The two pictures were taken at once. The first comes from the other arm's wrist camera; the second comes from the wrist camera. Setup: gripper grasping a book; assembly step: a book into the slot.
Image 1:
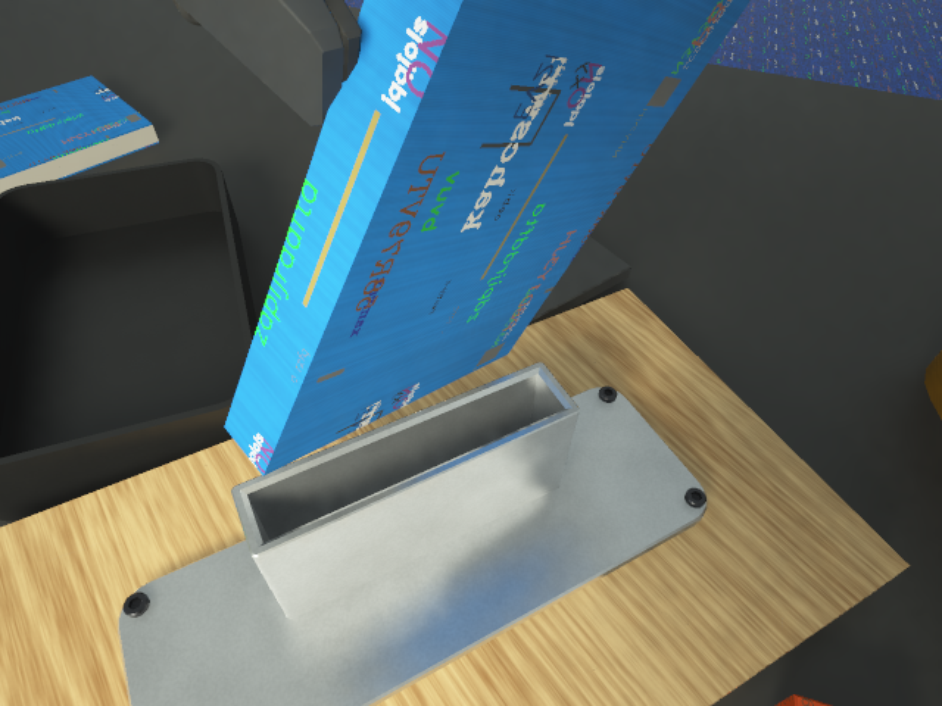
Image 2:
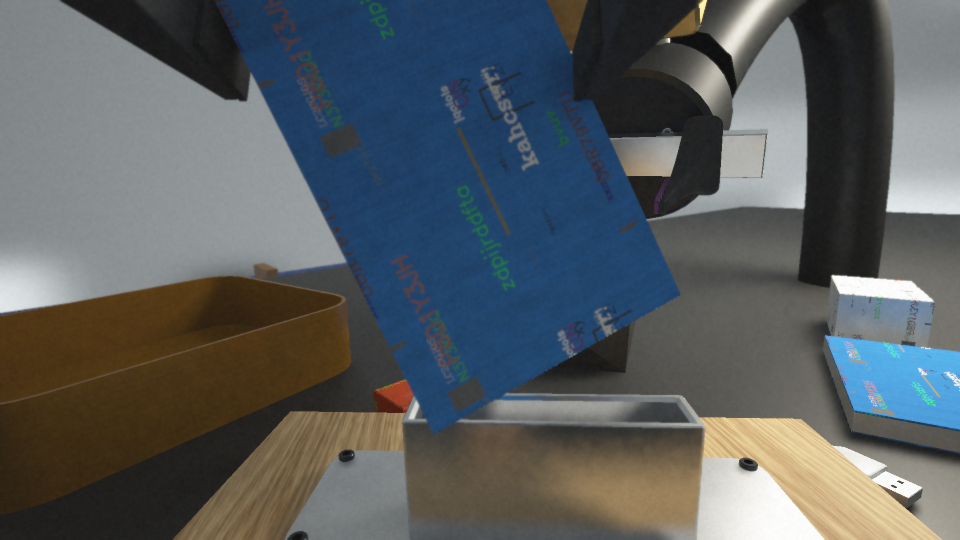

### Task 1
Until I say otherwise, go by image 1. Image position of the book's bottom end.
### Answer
(393,384)
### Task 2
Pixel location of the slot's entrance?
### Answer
(415,446)
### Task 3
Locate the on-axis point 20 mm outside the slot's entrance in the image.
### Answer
(411,394)
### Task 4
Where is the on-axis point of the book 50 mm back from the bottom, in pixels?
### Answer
(498,194)
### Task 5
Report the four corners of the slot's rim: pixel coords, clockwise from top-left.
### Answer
(245,491), (538,371), (566,406), (261,540)
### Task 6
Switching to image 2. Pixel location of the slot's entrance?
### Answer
(547,407)
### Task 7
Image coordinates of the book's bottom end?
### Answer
(556,357)
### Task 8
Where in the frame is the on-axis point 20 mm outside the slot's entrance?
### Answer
(548,342)
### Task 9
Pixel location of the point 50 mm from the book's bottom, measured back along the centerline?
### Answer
(476,190)
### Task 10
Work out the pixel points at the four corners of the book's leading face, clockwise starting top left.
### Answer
(428,420), (656,293), (681,295), (433,435)
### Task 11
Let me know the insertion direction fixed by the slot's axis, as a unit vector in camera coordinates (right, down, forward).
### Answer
[0.02, 0.98, 0.20]
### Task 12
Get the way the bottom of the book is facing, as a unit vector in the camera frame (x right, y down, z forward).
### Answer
[0.44, 0.90, 0.07]
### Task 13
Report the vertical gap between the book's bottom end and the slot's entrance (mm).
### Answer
18.0 mm
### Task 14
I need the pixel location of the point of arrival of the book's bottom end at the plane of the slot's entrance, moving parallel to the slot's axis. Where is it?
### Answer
(555,418)
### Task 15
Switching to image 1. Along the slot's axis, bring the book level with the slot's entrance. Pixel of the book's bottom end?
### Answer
(398,430)
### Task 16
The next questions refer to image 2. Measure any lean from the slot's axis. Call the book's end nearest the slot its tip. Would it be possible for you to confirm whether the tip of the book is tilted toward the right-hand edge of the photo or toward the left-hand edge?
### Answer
It is tilted toward the right-hand edge.
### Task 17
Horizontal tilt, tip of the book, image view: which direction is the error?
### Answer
Right
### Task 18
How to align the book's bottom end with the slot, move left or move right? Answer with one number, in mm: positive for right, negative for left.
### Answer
-2.2
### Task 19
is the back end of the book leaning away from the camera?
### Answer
yes
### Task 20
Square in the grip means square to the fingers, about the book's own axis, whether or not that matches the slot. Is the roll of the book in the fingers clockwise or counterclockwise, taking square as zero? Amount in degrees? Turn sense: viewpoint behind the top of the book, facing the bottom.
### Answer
counterclockwise, 13 deg
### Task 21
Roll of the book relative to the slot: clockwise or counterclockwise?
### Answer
counterclockwise
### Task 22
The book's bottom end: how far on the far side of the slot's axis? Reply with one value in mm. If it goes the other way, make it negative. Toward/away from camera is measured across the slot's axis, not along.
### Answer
-5.7
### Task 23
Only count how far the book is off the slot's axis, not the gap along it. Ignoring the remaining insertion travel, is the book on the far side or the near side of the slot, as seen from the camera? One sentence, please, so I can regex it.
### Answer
It is on the near side.
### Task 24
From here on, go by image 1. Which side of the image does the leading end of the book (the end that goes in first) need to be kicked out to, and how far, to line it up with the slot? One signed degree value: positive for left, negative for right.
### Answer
-25°
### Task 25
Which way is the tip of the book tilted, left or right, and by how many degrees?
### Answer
Left, 25 degrees
